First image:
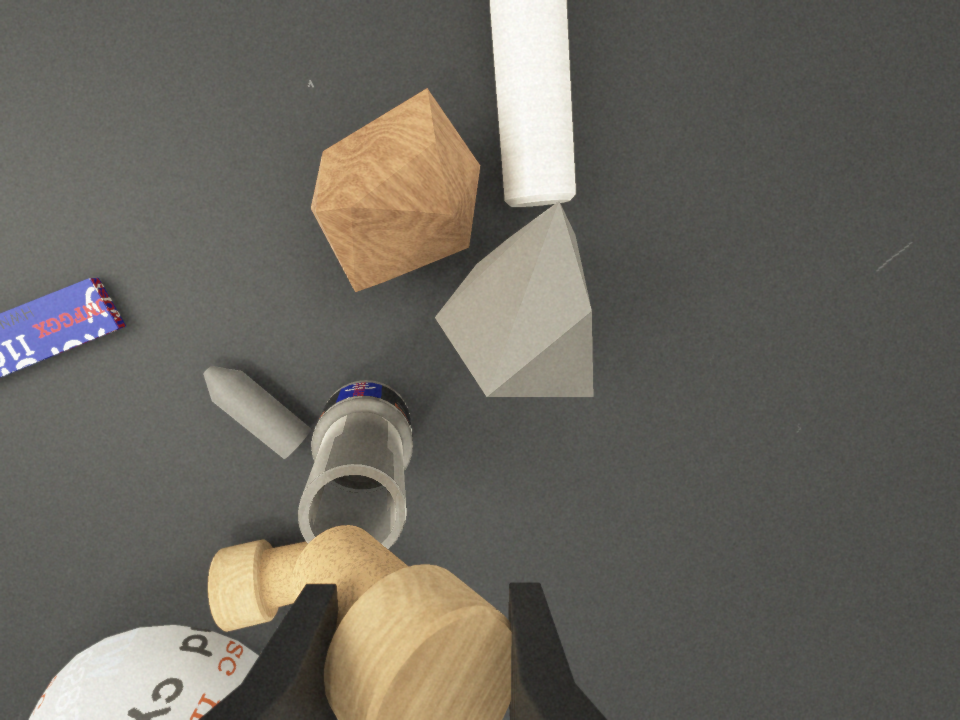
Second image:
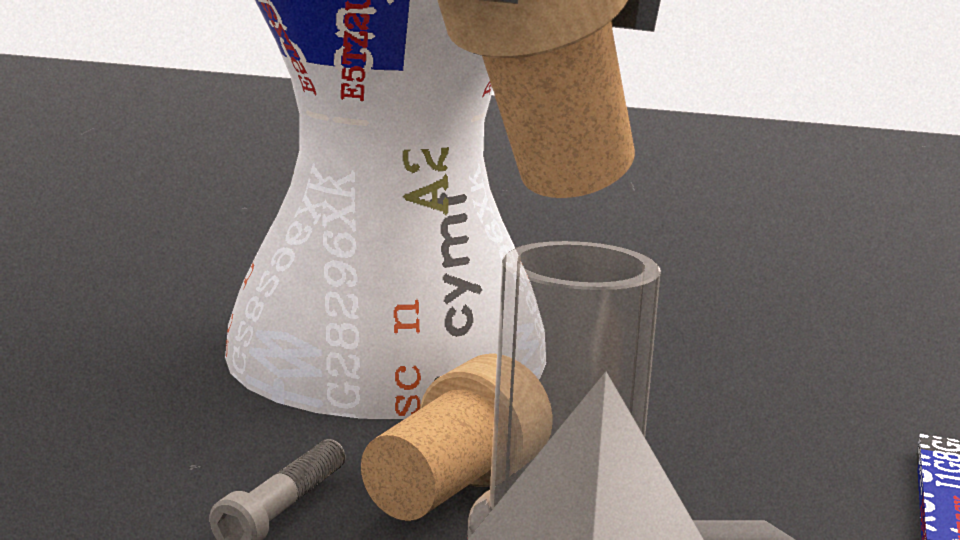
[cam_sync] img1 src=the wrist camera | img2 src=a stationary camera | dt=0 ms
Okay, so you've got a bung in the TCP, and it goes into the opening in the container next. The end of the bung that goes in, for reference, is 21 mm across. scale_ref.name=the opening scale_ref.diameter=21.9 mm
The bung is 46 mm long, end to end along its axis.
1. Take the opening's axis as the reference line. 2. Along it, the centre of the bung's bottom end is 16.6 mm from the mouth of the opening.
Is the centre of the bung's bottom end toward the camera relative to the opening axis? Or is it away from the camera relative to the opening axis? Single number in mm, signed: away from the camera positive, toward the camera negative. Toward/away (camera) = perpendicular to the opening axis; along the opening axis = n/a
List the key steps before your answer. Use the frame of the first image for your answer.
The first image: tip at (336, 568), opening at (352, 515)
The second image: tip at (576, 161), opening at (581, 262)
Let g be the gap along the axis, d the offset away from the first image's camera, and s the offset to the right in the first image
s ≈ -1.9 mm
In the first image it looks 11.7 mm out along the axis: 0.46 g + 0.89 d + 0.01 s = 11.7
In the second image it looks 17.2 mm out along the axis: 0.96 g + 0.2 d - 0.2 s = 17.2
Solving: g = 16.6 mm, d = 4.6 mm
Final answer: +4.6
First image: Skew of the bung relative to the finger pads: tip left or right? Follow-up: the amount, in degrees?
left, 37°
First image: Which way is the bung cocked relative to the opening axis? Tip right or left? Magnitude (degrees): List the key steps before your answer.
Tip at (336, 568)
30 mm back along its center line: (401, 642)
If it were straight, that would be at (319, 669)
The difference has a component of 78.8 px right
At about 5.76 px/mm, that's 78.8 / 5.76 = 13.7 mm
Its tail end leans asin(13.7 / 30) = 27° that way, so its tip points left
Final answer: left, 27°
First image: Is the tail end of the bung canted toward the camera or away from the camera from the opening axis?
toward
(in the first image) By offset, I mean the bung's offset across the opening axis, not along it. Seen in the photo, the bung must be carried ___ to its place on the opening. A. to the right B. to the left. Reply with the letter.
A
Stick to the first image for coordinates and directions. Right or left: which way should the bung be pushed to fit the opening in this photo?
It should be pushed to the right.
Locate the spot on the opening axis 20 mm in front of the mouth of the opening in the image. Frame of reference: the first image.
(346, 558)
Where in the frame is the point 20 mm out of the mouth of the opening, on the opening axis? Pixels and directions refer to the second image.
(589, 148)
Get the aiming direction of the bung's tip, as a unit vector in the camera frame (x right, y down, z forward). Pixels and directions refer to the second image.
[0.25, 0.75, 0.62]
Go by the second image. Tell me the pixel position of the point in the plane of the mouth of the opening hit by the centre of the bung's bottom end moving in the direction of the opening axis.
(570, 254)
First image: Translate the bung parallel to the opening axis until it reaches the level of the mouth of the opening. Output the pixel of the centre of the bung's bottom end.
(342, 531)
